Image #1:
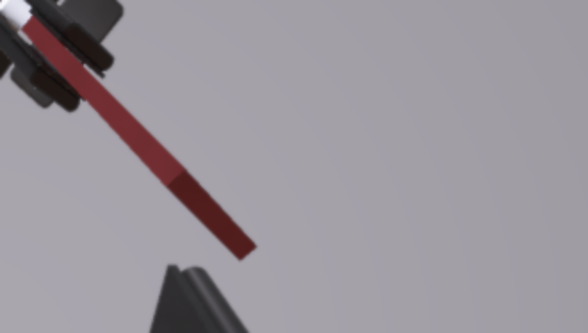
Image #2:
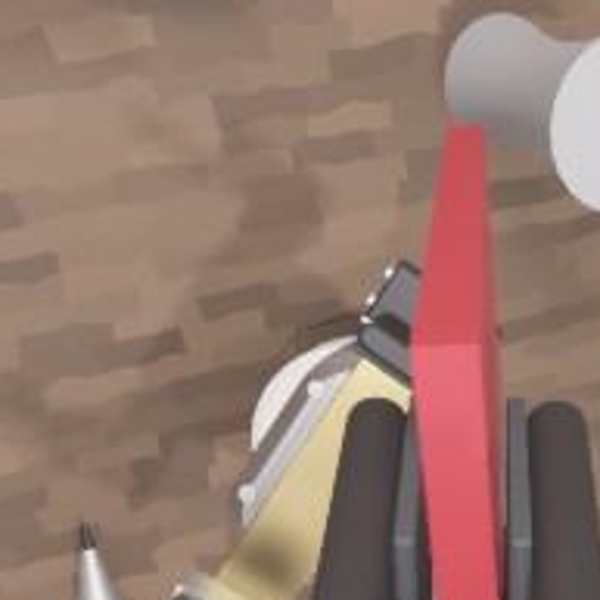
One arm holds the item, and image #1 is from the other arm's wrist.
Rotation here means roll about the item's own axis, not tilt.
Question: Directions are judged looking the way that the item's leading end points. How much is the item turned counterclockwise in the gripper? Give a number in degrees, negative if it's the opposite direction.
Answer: 4
